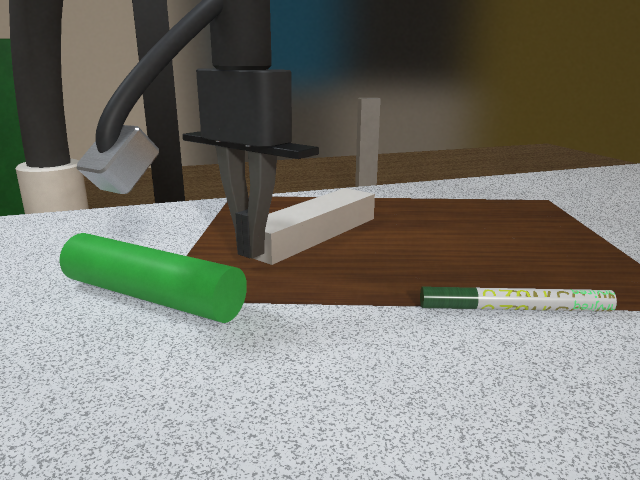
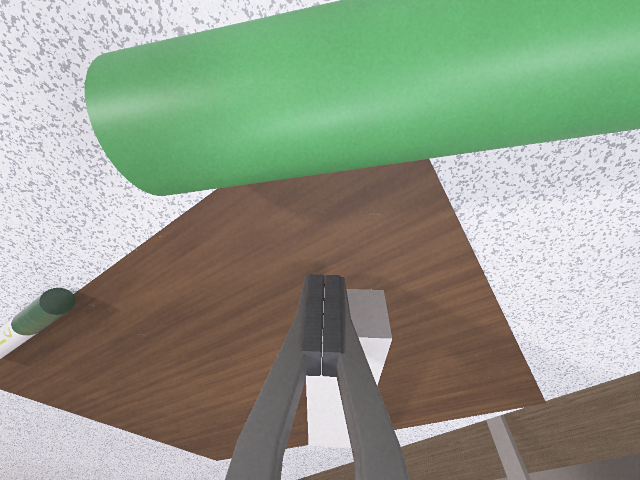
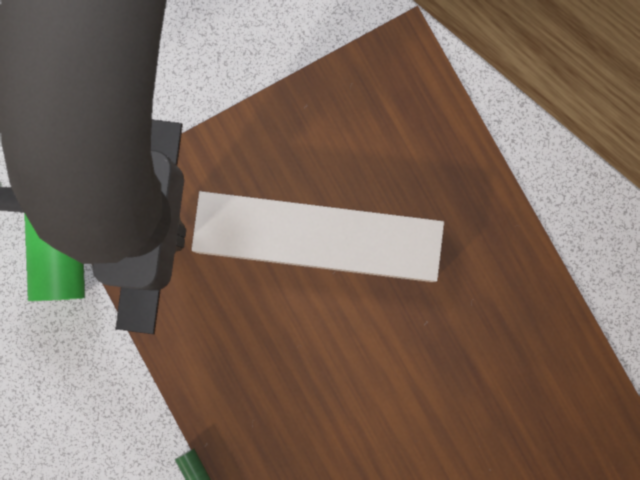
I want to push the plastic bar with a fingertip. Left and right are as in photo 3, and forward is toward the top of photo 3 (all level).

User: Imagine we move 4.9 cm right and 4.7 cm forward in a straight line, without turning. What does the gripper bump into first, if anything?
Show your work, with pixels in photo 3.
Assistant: Path of the gripper's tip: (172, 236) to (241, 171)
Height above the table: 1.4 cm to 1.4 cm
After 1.3 cm, a finger hits the plastic bar at (197, 214).
Answer: The plastic bar
